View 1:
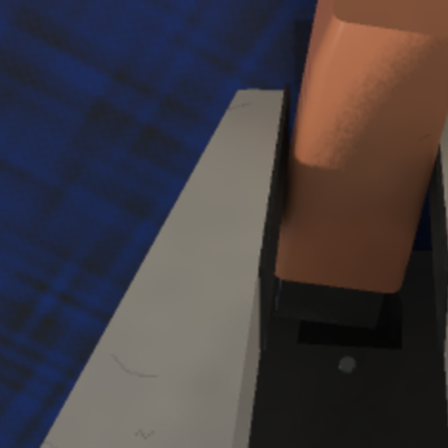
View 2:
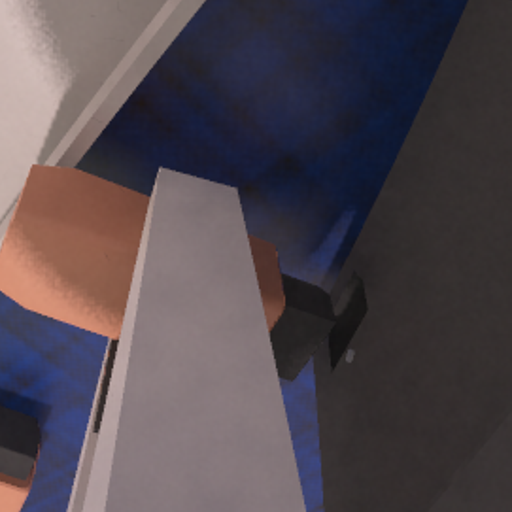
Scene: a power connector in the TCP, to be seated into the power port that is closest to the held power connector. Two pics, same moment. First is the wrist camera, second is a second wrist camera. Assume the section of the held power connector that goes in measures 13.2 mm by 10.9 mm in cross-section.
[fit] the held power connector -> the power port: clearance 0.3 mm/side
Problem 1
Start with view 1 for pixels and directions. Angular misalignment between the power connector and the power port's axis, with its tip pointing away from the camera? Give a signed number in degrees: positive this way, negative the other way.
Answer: 3

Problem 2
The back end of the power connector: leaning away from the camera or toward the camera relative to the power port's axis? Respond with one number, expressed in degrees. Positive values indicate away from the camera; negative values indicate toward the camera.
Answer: -3

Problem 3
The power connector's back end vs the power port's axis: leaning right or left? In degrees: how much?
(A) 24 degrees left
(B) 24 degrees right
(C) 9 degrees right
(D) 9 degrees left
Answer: C

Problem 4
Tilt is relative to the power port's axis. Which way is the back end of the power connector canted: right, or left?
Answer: It's canted right.

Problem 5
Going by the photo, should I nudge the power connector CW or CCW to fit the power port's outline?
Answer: Nudge it 3° CW.

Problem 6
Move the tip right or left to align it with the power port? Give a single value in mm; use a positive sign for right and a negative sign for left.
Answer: 3.5
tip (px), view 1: (327, 287)
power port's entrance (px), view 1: (352, 309)
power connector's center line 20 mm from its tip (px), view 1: (352, 176)
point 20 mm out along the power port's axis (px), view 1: (355, 194)
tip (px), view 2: (310, 329)
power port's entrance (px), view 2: (345, 317)
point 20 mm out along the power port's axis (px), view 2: (223, 286)
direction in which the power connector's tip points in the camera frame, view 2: [0.91, 0.35, 0.21]
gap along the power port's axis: 4.6 mm
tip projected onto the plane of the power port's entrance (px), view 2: (337, 336)
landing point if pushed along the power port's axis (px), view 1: (326, 313)

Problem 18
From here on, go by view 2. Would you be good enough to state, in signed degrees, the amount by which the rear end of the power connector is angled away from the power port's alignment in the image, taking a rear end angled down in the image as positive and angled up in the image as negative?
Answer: -5°
